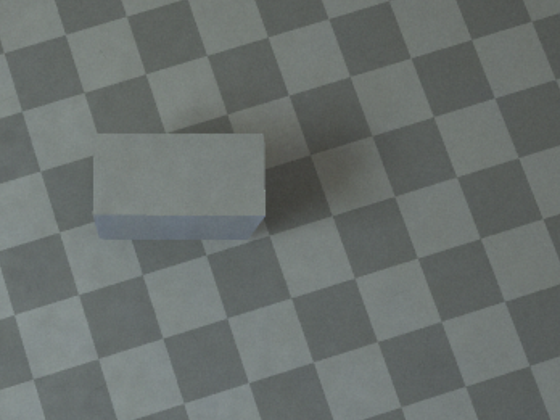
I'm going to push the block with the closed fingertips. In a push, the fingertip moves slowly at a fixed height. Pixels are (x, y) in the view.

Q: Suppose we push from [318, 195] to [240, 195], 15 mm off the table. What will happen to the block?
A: It slides along with almost no turn.
